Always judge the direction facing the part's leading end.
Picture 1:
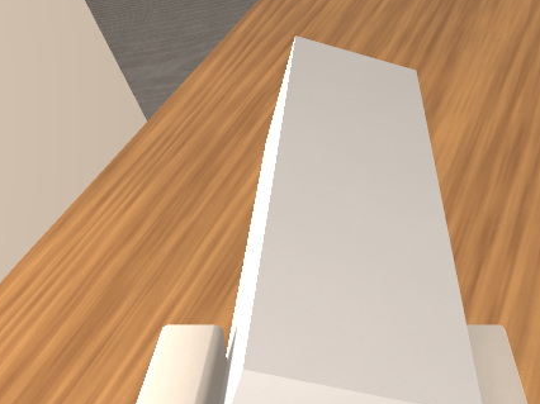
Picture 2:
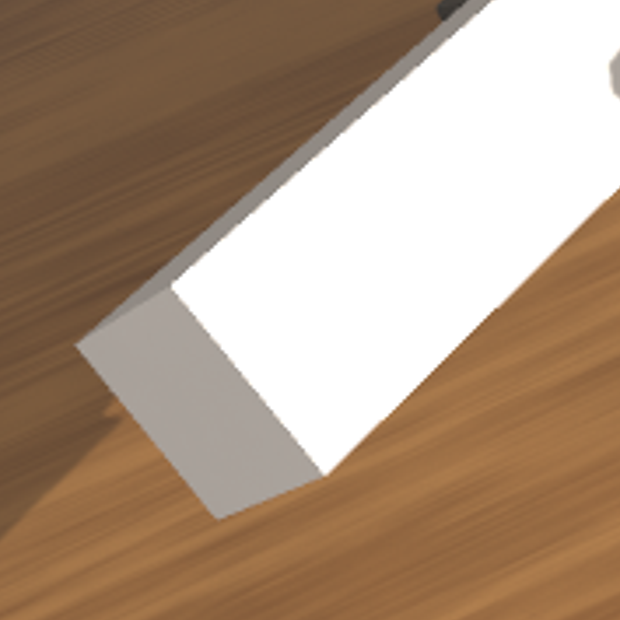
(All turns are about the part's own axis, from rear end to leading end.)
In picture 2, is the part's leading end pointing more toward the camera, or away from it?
Toward
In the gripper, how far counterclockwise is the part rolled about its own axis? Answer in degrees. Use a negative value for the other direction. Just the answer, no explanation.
17
